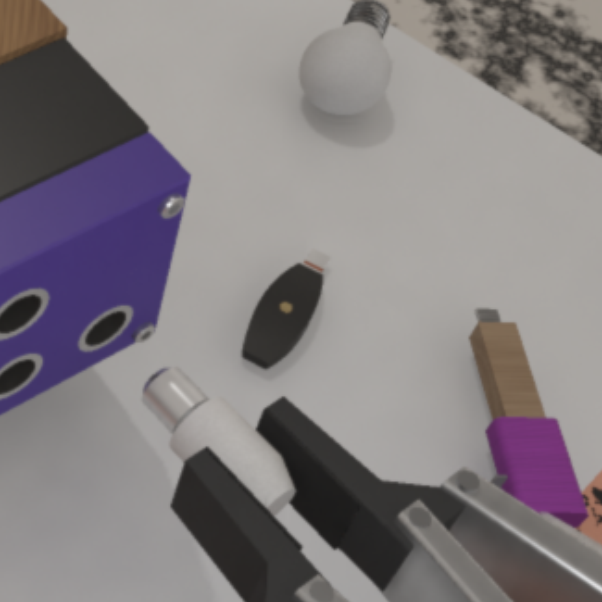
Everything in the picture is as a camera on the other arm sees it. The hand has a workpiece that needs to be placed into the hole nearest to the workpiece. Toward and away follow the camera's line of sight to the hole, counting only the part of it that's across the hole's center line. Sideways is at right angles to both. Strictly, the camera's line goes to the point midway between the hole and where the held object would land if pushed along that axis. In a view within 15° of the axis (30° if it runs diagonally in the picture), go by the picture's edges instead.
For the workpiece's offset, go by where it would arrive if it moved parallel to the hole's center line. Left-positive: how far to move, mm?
1.6 mm
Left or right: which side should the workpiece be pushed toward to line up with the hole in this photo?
left
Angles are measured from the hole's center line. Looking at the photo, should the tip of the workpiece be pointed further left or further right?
It should be pointed further right.
